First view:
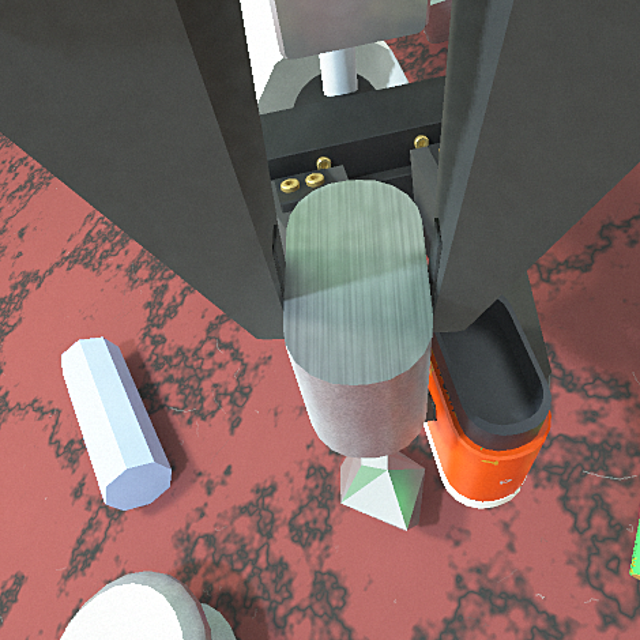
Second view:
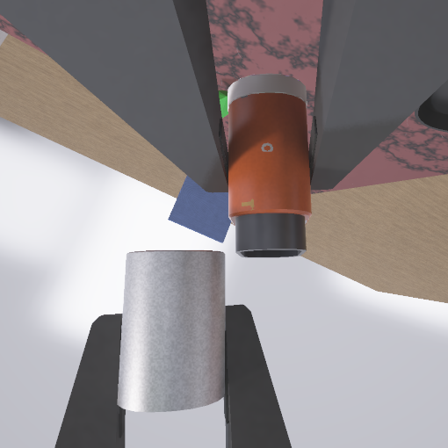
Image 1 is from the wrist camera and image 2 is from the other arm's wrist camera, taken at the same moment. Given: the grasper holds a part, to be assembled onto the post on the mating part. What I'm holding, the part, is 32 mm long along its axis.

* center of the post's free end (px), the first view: (488, 354)
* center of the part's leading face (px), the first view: (366, 363)
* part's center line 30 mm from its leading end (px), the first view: (356, 277)
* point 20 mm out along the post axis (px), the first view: (501, 300)
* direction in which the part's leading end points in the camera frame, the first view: [0.05, 0.52, 0.85]
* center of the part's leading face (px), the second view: (177, 255)
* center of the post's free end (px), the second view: (270, 254)
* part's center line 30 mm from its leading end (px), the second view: (173, 378)
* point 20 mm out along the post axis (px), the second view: (272, 330)
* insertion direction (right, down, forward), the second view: [-0.02, -0.97, 0.24]
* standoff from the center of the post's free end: 0 mm
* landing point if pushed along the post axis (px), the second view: (177, 255)
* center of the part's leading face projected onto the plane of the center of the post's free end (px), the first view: (366, 363)
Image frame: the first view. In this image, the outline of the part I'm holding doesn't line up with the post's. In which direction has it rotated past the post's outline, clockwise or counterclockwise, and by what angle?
Clockwise, 12.1°.
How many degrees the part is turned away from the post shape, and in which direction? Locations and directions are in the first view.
12.1° clockwise
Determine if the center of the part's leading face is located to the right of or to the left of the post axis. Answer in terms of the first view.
left
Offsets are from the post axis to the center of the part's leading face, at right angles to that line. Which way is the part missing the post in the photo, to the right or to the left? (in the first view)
It's missing it to the left.
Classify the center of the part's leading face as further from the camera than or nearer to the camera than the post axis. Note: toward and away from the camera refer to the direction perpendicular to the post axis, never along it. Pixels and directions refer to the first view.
nearer
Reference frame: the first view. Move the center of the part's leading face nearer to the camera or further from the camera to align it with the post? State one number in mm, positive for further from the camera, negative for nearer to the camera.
4
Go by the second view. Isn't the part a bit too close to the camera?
Yes
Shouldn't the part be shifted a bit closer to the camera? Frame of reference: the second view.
No
